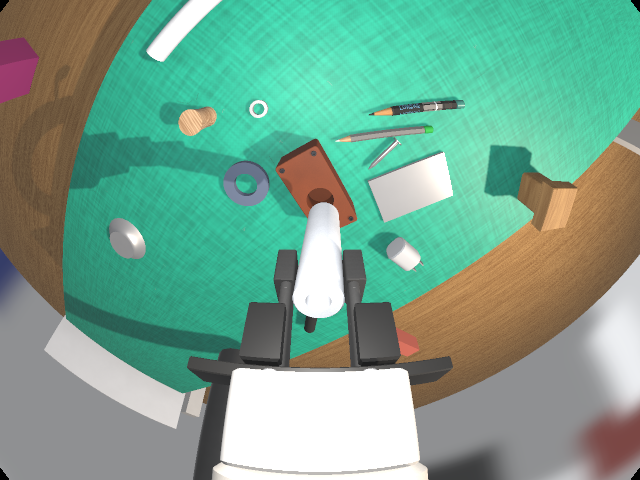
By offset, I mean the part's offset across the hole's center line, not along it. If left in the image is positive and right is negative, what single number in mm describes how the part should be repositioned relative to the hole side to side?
+3 mm

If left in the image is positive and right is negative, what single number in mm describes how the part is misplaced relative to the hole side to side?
-3 mm

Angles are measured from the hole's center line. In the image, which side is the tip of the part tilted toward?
Right

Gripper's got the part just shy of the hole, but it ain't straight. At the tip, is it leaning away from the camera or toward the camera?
Away

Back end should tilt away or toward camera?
away

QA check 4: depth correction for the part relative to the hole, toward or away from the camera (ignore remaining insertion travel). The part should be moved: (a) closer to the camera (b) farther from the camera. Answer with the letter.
b
